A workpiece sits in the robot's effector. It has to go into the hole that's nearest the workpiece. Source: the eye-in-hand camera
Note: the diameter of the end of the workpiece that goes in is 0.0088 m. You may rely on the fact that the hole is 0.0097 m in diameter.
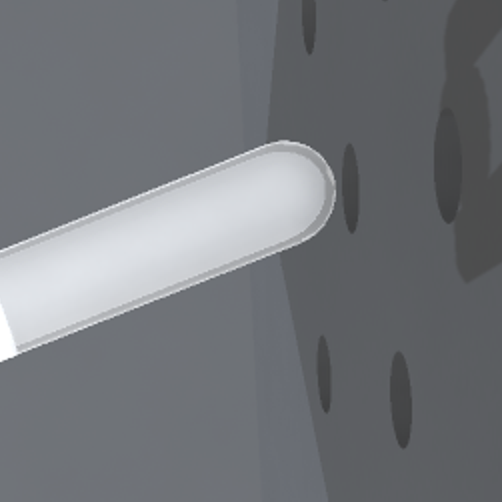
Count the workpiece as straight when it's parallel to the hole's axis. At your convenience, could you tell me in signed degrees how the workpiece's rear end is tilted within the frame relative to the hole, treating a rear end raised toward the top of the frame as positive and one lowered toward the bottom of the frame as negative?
-16.6°

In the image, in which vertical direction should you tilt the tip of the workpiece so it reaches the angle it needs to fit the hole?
Down

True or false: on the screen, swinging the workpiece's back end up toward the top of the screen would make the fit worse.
False
